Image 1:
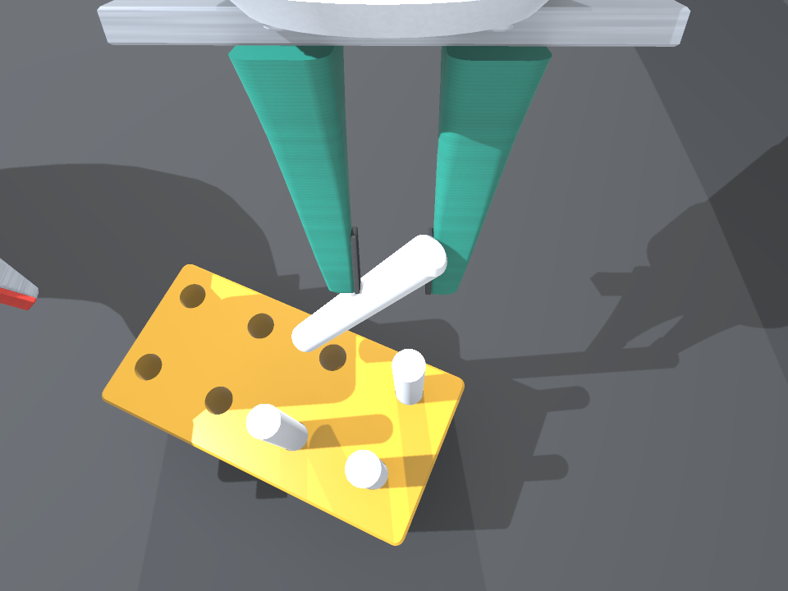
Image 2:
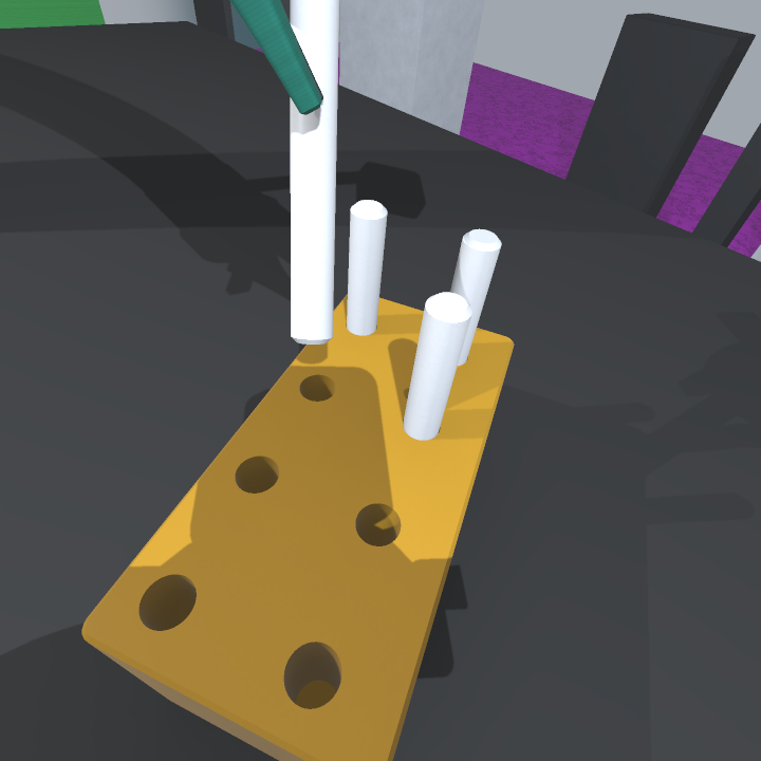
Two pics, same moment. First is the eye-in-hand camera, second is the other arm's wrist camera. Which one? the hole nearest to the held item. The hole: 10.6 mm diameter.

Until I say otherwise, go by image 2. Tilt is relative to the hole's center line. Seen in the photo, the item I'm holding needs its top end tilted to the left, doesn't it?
Yes

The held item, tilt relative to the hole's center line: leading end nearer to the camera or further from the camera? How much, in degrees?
32.4° nearer

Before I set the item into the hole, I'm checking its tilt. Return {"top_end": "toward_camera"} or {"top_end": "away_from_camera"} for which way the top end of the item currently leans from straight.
{"top_end": "away_from_camera"}

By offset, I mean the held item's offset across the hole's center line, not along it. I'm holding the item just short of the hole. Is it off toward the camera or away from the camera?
It's off toward the camera.

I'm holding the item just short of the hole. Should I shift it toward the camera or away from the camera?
I should shift it away from the camera.
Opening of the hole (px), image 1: [332, 357]
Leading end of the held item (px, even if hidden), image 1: [304, 338]
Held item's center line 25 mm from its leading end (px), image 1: [335, 318]
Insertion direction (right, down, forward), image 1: [0.03, 0.36, 0.93]
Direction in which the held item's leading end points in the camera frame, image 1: [-0.51, 0.32, 0.80]
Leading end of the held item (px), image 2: [311, 342]
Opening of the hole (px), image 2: [317, 387]
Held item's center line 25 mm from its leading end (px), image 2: [312, 234]
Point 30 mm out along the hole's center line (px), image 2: [315, 304]
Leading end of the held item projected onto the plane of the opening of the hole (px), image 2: [314, 404]
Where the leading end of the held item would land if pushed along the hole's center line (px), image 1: [316, 355]

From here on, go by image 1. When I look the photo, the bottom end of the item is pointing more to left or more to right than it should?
left
